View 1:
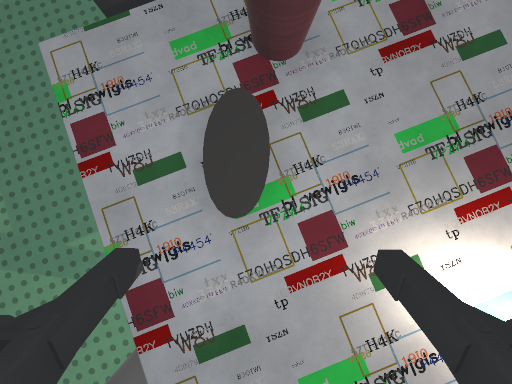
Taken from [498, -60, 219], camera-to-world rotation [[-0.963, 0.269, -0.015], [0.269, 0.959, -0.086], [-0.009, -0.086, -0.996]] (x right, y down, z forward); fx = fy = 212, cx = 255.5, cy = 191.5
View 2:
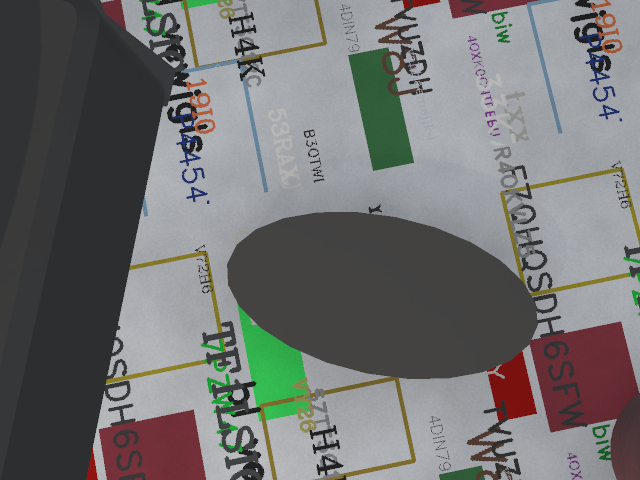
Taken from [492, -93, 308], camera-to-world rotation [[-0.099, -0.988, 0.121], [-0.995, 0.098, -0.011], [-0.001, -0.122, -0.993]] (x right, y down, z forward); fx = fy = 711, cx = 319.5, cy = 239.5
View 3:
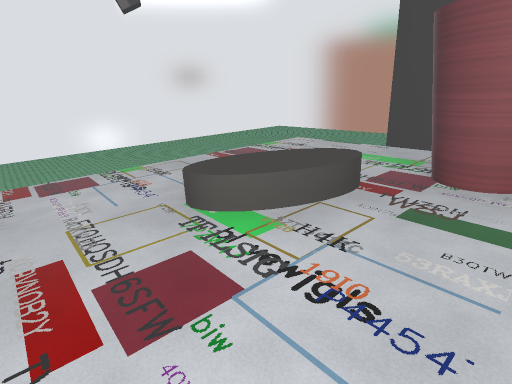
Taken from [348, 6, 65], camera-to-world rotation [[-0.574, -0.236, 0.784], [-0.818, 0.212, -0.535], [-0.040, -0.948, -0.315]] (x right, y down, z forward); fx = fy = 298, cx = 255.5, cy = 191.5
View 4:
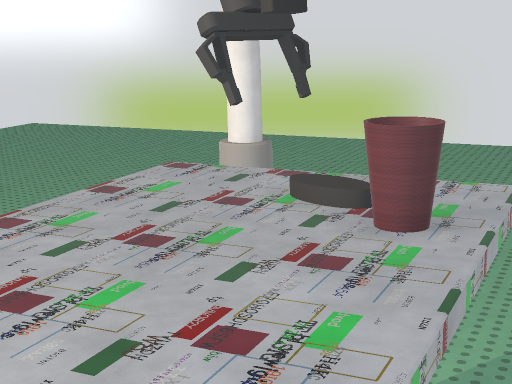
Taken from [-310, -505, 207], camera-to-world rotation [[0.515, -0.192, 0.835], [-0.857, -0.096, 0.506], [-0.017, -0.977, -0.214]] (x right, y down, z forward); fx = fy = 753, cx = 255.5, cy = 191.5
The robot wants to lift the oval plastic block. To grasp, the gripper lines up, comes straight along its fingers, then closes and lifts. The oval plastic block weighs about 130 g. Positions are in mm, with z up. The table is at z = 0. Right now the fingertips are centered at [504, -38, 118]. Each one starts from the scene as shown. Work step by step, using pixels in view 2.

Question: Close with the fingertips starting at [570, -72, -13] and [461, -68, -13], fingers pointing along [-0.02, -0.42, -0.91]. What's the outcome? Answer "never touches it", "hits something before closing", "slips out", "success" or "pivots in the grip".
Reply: Open fingertips: [257, 161] and [270, 401]
Their height above the table: -13 mm
Way in: a finger hits the table at [226, 133].
Answer: hits something before closing

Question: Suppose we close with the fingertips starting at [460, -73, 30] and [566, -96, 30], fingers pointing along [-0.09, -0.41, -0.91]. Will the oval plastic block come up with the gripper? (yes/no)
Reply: Open fingertips: [275, 416] and [309, 140]
Their height above the table: 30 mm
Way in: clear.
Between the pads: nothing. They close 5 mm short of it.
Answer: no

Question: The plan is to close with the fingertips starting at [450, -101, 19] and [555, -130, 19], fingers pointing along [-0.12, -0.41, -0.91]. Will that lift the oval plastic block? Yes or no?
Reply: Open fingertips: [349, 430] and [394, 165]
Their height above the table: 19 mm
Way in: clear.
The fingers overlap it by 6 mm from their tips.
Width at the pads: 63 mm
Once gripped, the pads press on it head-on.
Weight: about 130 g
Center of mass: [379, 295]
The pads can hold that.
Answer: Yes
